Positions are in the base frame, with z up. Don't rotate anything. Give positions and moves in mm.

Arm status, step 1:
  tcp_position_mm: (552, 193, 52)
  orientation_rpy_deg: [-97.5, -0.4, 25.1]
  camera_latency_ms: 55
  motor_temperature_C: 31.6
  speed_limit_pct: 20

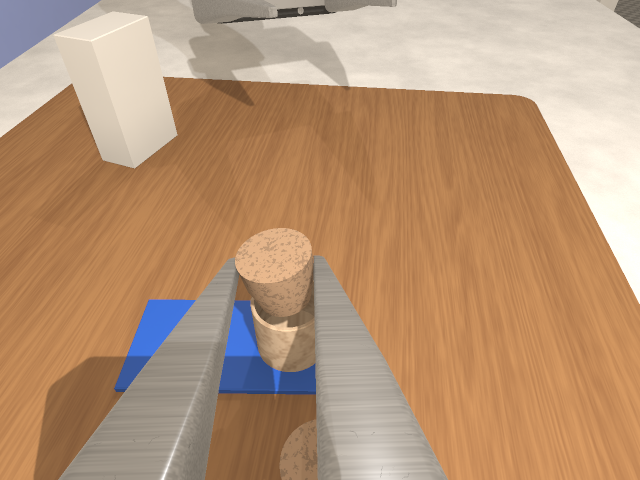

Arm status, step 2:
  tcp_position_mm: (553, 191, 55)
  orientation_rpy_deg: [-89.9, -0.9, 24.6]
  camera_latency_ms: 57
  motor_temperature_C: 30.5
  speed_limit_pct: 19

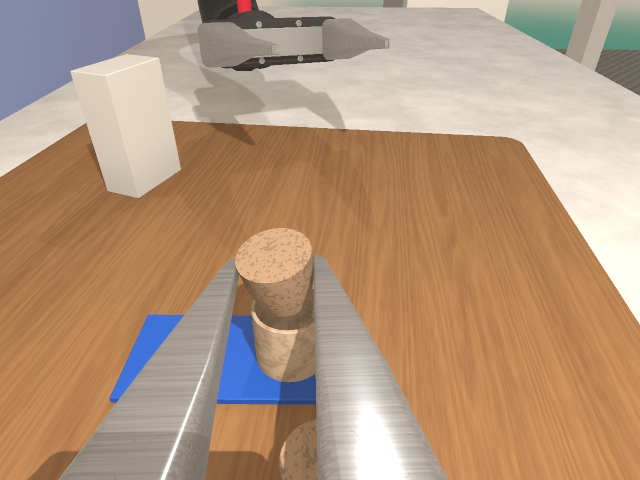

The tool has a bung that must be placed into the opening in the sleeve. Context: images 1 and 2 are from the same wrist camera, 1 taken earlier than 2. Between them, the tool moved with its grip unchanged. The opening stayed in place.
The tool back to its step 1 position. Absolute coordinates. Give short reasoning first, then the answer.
Now at (553, 191, 55)
Move by (-1, 2, -3)
x: 553 - 1 = 552
y: 191 + 2 = 193
z: 55 - 3 = 52
So: (552, 193, 52)
